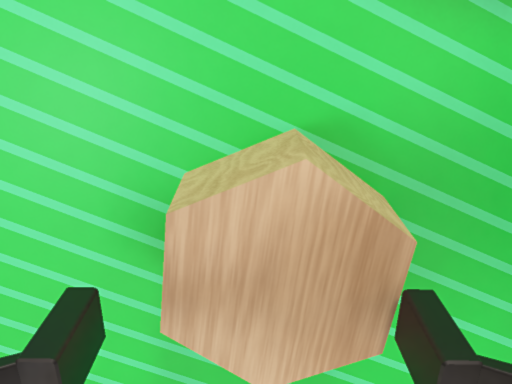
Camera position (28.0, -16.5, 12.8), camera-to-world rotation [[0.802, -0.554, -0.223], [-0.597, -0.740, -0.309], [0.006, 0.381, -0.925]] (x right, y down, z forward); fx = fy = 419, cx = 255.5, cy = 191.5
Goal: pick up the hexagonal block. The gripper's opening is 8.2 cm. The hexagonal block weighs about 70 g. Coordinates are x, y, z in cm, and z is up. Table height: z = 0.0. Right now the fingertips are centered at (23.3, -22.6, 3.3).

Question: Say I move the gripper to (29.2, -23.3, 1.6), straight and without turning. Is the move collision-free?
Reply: No
